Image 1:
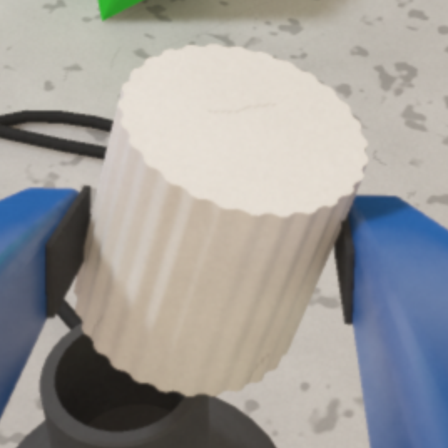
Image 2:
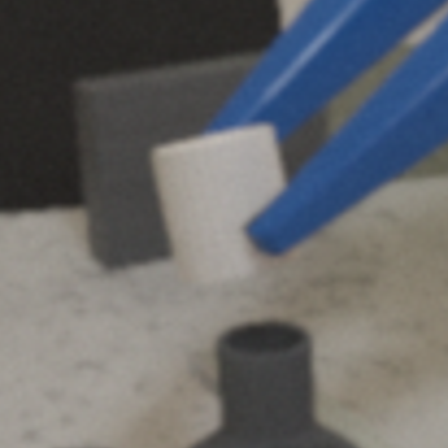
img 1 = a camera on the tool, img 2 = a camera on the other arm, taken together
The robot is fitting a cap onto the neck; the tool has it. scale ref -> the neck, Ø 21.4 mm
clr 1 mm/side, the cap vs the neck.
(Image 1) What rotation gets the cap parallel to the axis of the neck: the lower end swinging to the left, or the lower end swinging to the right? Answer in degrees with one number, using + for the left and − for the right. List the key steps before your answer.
Lower end at (186, 303)
20 mm back along its center line: (225, 184)
If it were straight, that would be at (179, 182)
The difference has a component of 46.2 px to the right
At about 9.15 px/mm, that's 46.2 / 9.15 = 5.0 mm
Its upper end leans asin(5.0 / 20) = 14° that way, so its lower end points to the left
Answer: -14
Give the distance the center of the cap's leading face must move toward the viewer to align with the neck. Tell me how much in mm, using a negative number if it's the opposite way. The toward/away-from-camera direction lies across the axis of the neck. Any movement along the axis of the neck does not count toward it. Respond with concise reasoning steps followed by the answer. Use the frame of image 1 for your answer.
Image 1: lower end at (186, 303), neck at (123, 373)
Image 2: lower end at (239, 267), neck at (263, 338)
Let g be the gap along the axis, d the offset away from image 1's camera, and s the offset to the right in image 1
s ≈ 8.5 mm
In image 1 it looks 7.1 mm out along the axis: 0.61 g + 0.79 d - 0.04 s = 7.1
In image 2 it looks 15.9 mm out along the axis: 0.92 g - 0.26 d + 0.29 s = 15.9
Solving: g = 14.2 mm, d = -1.5 mm
Answer: -1.5
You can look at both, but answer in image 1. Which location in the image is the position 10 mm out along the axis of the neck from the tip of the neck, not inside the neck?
(117, 323)
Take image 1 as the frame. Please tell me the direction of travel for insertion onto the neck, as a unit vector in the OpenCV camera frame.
[-0.02, 0.76, 0.65]
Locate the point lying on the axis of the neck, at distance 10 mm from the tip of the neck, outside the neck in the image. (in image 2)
(261, 296)
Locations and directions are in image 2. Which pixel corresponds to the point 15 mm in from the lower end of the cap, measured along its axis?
(225, 201)
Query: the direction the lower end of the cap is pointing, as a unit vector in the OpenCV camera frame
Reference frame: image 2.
[0.22, 0.98, 0.00]
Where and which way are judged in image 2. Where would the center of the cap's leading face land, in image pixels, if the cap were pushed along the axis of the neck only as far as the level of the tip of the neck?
(242, 326)
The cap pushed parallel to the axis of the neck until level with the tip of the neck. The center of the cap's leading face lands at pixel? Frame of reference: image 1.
(190, 375)
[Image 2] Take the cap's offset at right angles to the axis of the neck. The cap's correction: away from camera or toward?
Toward the camera.
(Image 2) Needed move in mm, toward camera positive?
7.3 mm
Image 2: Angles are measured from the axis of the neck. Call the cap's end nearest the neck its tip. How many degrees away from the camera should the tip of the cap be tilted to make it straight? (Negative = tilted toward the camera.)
12°
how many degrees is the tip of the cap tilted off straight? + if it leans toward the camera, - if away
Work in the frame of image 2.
+12°
